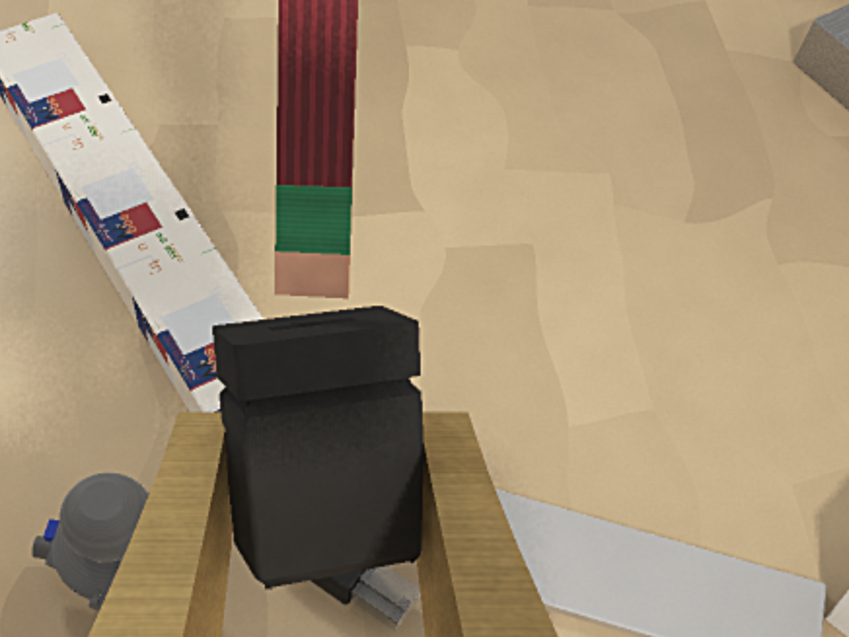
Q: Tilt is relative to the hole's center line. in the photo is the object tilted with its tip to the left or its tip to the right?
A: left
